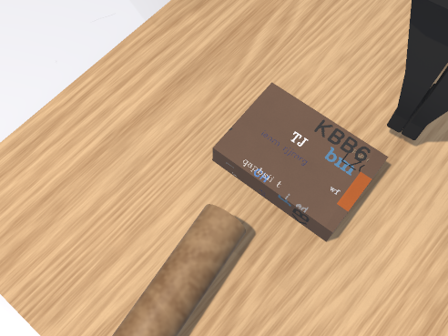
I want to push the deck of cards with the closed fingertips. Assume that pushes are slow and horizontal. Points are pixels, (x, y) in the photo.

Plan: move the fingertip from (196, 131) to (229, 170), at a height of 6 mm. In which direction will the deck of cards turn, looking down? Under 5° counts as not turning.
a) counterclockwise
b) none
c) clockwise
a
